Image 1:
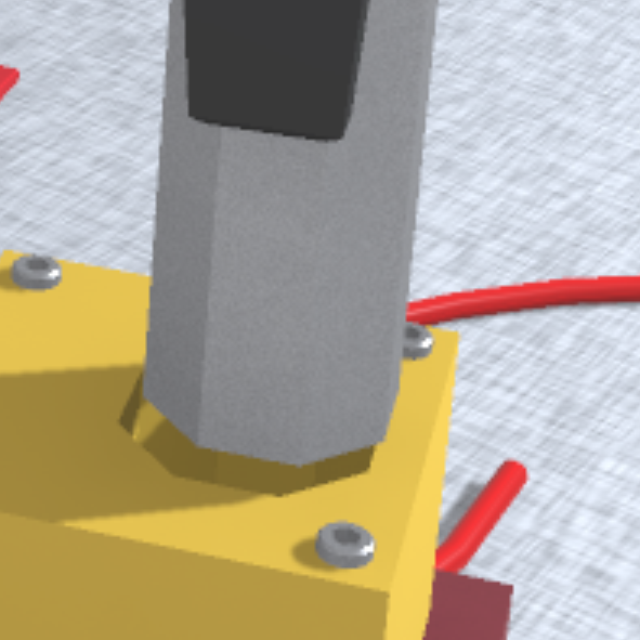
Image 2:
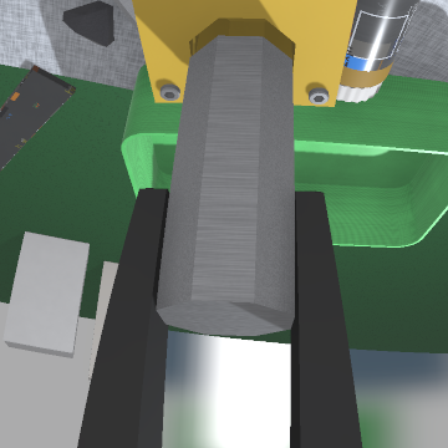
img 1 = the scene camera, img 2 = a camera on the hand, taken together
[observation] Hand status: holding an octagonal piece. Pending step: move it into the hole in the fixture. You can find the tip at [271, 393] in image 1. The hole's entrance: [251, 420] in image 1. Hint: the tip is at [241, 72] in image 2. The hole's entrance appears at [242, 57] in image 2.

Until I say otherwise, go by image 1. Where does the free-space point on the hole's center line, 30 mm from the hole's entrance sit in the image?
[272, 177]
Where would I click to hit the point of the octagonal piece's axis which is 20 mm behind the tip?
[285, 231]
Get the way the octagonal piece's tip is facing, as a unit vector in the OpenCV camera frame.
[-0.04, 0.95, 0.31]
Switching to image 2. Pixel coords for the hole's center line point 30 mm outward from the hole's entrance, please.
[236, 147]
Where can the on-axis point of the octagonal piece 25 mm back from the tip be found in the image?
[236, 148]
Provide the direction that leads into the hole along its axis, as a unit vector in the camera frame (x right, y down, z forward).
[0.03, -0.88, 0.47]
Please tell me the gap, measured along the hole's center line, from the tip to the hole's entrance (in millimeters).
3.9
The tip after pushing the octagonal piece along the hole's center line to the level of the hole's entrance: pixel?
[241, 62]
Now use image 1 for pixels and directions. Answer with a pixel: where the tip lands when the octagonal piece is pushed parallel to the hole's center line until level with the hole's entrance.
[268, 424]
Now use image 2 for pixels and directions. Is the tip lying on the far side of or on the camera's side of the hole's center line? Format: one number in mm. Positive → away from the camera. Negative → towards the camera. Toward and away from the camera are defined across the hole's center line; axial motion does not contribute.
1.9
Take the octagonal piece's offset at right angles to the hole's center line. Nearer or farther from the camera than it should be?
farther
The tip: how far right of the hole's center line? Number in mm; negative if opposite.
0.0
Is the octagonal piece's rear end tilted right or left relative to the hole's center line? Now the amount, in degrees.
0 degrees
